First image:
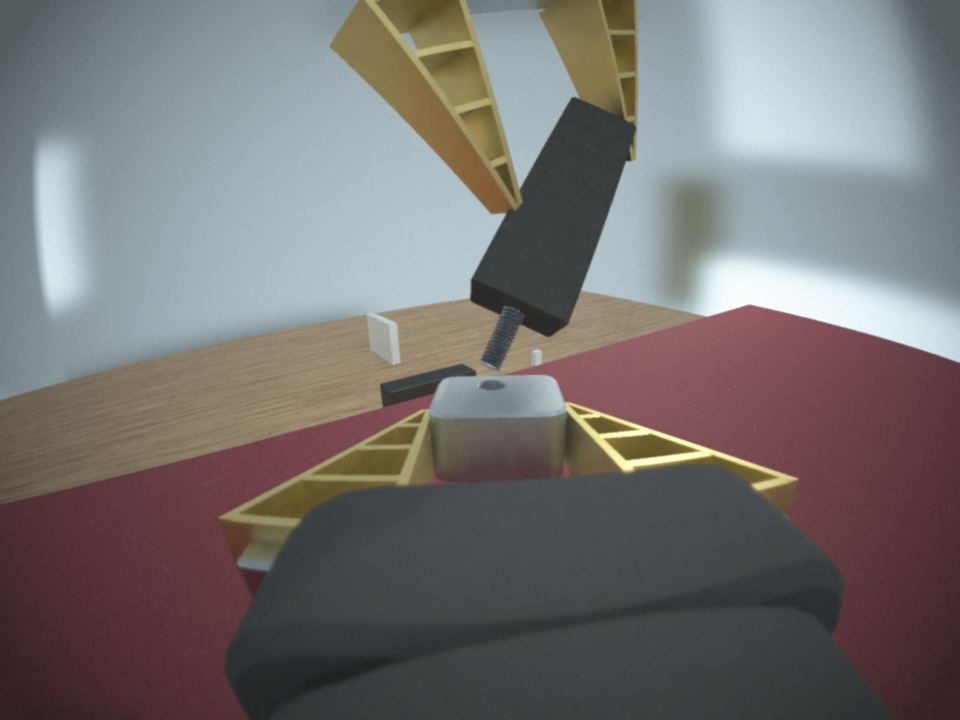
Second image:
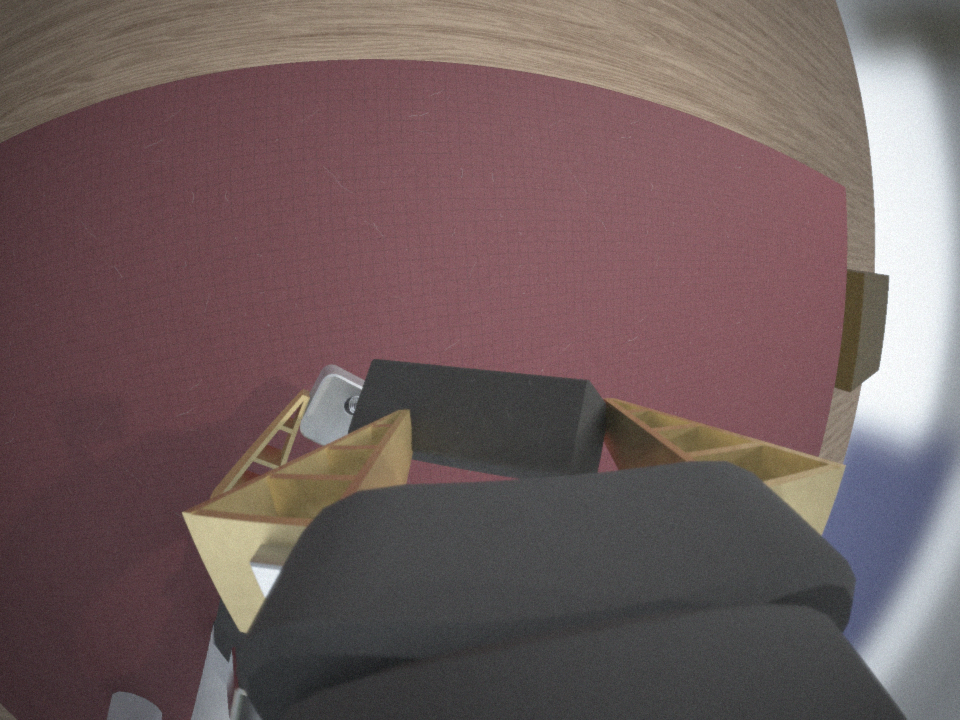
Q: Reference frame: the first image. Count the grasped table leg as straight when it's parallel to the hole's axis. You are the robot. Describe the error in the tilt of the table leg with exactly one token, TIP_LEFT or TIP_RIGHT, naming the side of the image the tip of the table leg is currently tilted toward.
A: TIP_LEFT

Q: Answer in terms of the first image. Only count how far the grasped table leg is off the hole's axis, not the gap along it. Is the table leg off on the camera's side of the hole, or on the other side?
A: the other side

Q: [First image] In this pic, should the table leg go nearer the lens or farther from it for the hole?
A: Nearer

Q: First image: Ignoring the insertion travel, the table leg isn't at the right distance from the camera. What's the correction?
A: Bring it closer to the camera.

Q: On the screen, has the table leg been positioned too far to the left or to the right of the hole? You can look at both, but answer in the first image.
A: It has been positioned too far to the left.

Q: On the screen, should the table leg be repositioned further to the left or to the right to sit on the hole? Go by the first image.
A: It should be repositioned further to the right.

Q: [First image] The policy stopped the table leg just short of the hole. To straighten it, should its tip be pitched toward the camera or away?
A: Its tip should be pitched away from the camera.
